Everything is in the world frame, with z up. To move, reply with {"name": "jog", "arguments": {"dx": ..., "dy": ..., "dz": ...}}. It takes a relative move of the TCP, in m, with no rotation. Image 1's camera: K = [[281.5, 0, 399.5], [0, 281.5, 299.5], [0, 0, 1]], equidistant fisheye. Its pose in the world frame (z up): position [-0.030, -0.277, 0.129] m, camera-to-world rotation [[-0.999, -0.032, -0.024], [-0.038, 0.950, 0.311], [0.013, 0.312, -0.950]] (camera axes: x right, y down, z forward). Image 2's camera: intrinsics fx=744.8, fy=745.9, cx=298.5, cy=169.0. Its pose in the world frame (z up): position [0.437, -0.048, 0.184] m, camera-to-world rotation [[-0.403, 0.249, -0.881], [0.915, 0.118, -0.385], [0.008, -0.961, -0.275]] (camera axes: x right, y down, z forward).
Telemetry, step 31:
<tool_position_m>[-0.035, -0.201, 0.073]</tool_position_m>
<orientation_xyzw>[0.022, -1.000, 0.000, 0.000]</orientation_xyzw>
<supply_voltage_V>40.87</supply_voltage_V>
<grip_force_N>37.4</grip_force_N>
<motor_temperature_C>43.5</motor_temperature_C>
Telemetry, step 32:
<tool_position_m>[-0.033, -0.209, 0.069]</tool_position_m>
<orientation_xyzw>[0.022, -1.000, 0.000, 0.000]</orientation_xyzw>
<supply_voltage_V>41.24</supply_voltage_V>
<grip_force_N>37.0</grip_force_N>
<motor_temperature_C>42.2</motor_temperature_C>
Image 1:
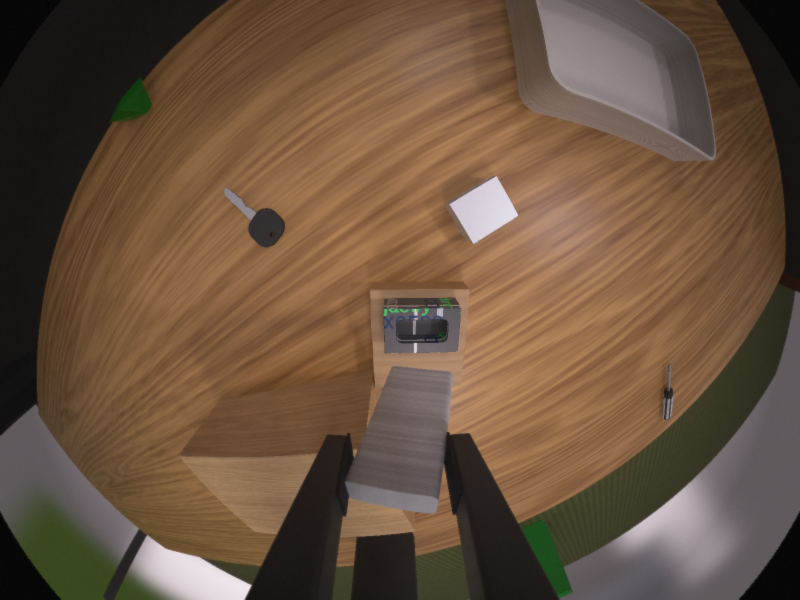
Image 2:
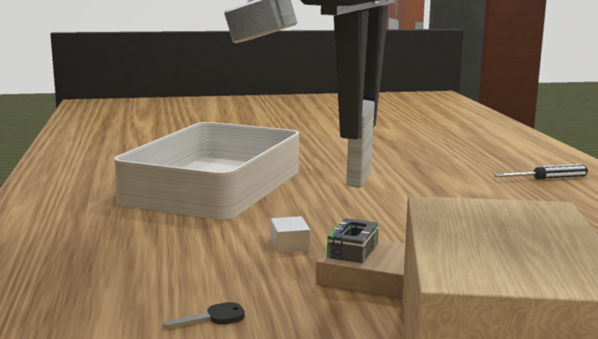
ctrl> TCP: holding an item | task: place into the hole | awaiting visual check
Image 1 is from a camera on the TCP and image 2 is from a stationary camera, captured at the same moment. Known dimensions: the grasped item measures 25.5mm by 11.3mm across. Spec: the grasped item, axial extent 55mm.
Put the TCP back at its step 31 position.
{"name": "jog", "arguments": {"dx": -0.002, "dy": 0.008, "dz": 0.004}}
